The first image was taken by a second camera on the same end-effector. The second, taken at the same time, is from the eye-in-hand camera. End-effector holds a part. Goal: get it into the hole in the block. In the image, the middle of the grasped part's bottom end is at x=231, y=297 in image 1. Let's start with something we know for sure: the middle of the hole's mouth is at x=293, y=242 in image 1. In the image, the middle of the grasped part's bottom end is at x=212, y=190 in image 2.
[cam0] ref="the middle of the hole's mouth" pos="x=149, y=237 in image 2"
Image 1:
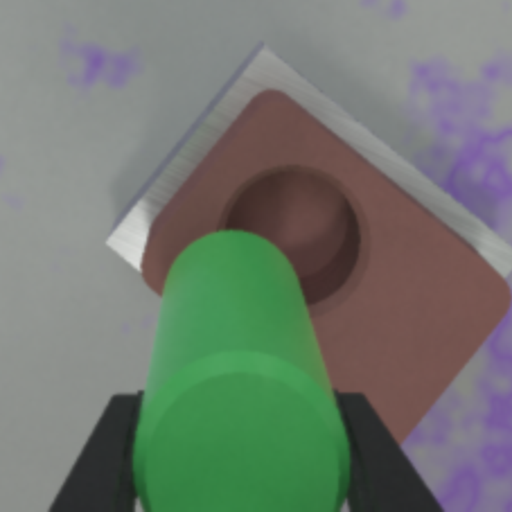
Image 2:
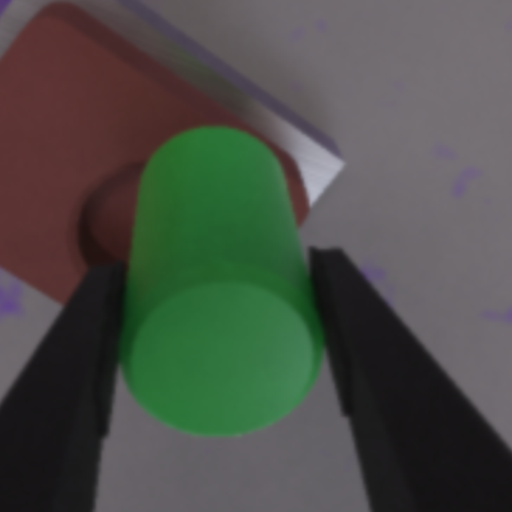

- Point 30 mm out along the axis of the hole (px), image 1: x=312, y=305
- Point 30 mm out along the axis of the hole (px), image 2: x=141, y=309
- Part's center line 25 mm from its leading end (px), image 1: x=235, y=353
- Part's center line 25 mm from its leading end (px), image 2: x=216, y=249
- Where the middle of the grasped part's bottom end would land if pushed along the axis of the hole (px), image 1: x=231, y=292
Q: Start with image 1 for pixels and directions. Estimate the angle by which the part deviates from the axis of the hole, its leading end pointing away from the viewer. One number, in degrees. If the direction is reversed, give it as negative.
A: 3
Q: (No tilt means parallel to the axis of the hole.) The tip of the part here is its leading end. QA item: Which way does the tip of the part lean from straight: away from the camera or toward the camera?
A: The tip leans 3° away from the camera.
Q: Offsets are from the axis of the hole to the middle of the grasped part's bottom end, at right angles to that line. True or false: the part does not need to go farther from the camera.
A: True
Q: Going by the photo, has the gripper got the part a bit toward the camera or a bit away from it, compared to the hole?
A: A bit away from the camera, 9 mm.
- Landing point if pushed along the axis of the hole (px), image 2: x=212, y=185
